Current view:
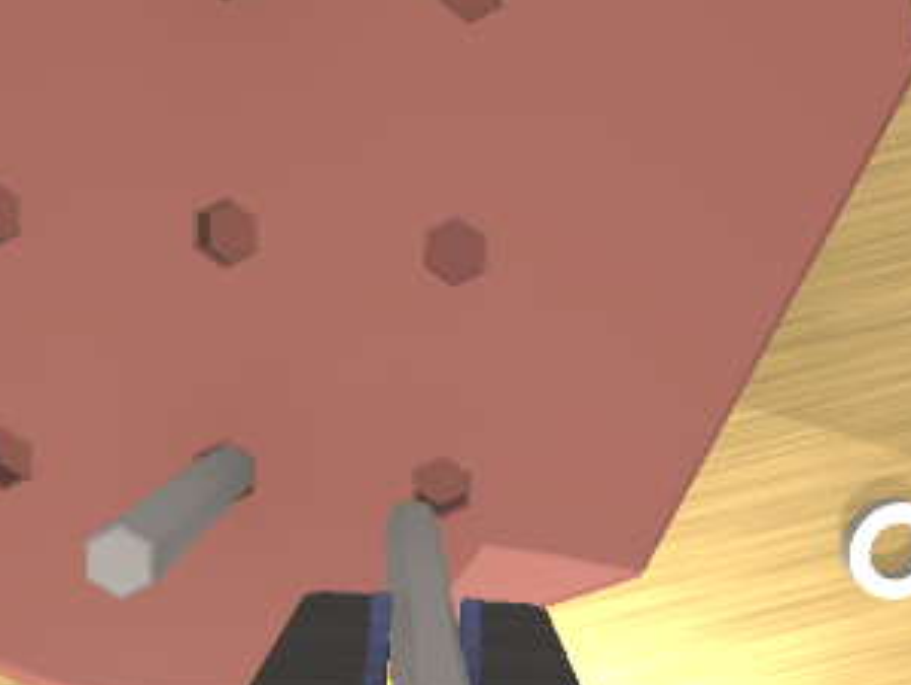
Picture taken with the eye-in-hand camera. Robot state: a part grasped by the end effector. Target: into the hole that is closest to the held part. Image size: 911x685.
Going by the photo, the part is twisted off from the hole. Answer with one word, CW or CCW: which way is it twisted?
CCW
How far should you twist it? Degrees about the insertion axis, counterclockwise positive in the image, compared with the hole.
-24
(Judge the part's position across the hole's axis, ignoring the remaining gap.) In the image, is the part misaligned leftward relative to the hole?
Yes
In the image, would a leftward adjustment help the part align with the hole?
No
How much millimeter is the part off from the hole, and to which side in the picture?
3.7 mm to the left
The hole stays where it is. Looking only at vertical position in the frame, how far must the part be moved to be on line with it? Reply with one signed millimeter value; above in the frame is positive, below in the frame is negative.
+3.2 mm
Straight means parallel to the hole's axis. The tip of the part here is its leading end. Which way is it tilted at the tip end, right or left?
left
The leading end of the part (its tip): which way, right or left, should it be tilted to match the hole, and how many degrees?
Right, 3°
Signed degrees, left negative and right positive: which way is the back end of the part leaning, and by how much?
+3°
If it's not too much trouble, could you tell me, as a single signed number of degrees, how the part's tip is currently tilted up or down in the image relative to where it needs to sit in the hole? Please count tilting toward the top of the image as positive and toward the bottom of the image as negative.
+5°
